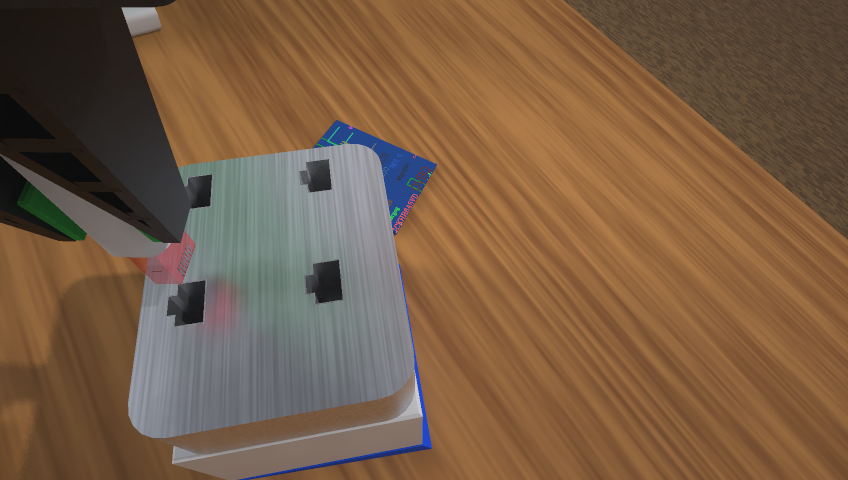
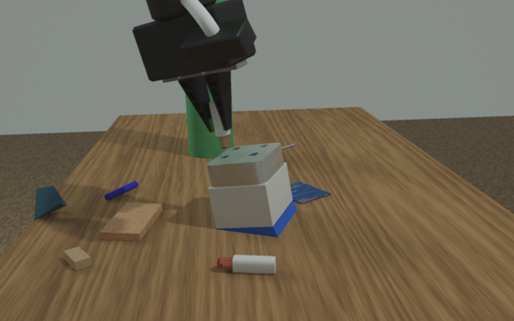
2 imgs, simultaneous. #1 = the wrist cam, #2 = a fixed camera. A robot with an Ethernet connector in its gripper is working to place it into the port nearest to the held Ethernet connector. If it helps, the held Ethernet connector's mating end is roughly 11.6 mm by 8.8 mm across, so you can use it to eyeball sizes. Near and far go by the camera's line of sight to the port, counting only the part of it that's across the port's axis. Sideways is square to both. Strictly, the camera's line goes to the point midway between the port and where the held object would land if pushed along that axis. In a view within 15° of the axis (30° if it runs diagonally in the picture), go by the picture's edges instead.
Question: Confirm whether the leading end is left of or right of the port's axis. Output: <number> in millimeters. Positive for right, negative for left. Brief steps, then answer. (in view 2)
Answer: Leading end at [225, 147], port at [225, 156]
Gap along the axis ≈ 9.4 mm
Pushed straight in, it lands at [227, 155]
Its miss has a component of 2.3 px right
Scale that way ≈ 0.86 px/mm
Offset = 2.3 / 0.86 = 2.7 mm
Answer: 2.7
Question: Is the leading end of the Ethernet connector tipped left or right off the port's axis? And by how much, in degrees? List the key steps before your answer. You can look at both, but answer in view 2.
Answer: Leading end at [225, 147]
30 mm back along its center line: [220, 122]
If it were straight, that would be at [221, 122]
The difference has a component of 0.5 px left
At about 0.87 px/mm, that's 0.5 / 0.87 = 0.6 mm
Its back end leans asin(0.6 / 30) = 1° that way, so its leading end points right
Answer: right, 1°
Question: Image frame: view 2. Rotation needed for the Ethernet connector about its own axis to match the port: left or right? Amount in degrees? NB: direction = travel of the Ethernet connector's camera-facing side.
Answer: right, 12°
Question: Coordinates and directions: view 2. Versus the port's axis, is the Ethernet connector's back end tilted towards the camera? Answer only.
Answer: no
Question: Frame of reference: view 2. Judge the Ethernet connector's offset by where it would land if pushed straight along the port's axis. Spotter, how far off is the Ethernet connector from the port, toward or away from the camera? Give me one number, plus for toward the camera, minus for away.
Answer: -6.0 mm
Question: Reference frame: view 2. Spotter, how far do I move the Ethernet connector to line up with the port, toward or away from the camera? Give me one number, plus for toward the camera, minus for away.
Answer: +6.0 mm
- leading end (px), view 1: [176, 264]
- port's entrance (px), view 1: [190, 302]
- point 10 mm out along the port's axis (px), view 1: [173, 286]
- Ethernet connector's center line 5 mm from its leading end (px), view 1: [167, 253]
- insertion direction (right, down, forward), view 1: [-0.01, 0.52, 0.85]
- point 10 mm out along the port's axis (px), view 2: [223, 148]
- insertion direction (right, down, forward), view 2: [0.17, 0.96, 0.24]
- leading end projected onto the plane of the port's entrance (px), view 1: [191, 280]
